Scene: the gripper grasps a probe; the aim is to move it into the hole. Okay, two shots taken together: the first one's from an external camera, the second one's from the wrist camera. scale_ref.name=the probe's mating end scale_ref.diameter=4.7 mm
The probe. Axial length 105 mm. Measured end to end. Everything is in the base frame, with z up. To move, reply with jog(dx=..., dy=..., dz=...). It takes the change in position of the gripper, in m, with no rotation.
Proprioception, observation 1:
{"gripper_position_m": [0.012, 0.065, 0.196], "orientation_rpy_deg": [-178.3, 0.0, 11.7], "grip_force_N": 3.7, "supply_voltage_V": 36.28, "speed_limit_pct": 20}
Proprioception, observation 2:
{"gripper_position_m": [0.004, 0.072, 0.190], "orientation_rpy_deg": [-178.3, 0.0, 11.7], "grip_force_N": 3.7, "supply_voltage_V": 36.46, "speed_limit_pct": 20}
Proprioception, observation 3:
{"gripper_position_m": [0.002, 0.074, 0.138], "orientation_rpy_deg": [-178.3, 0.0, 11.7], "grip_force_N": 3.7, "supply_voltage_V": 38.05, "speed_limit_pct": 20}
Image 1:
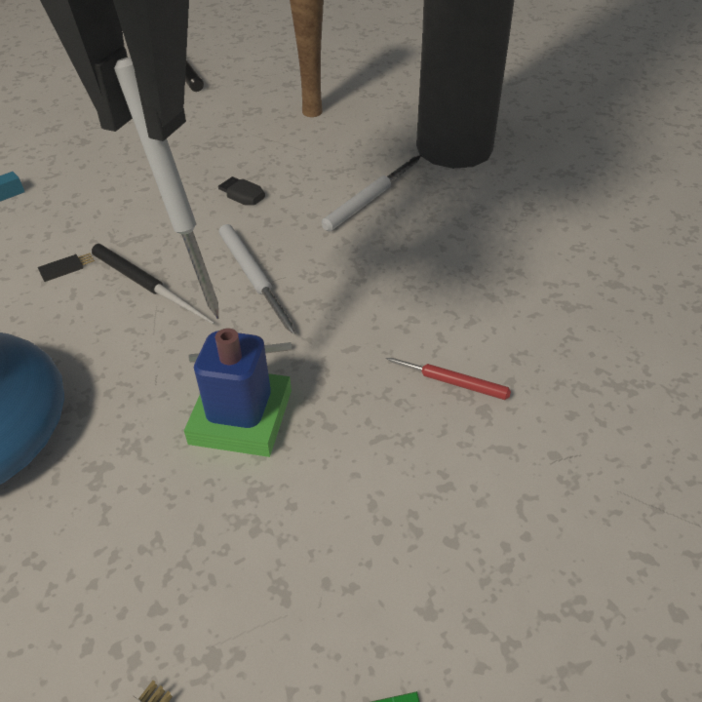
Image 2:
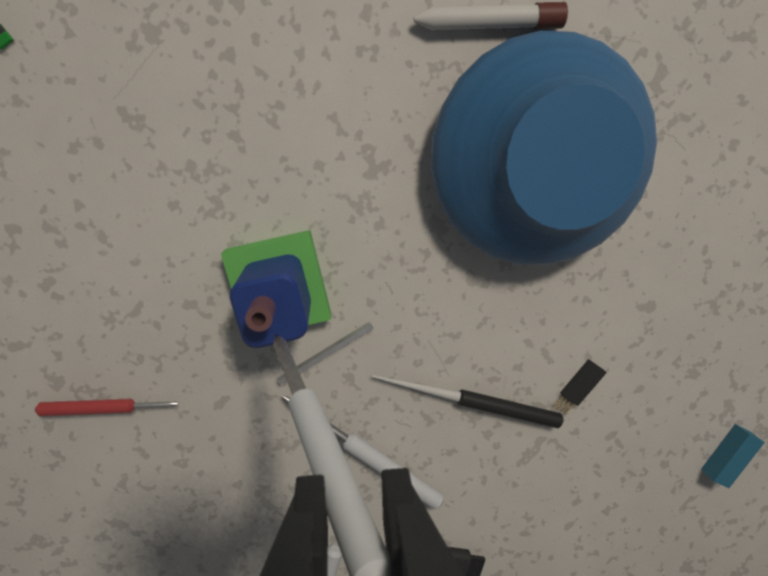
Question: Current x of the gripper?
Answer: 0.002
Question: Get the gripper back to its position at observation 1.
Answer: jog(dx=0.010, dy=-0.009, dz=0.058)
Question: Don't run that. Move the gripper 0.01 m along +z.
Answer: jog(dx=0.000, dy=0.000, dz=0.010)
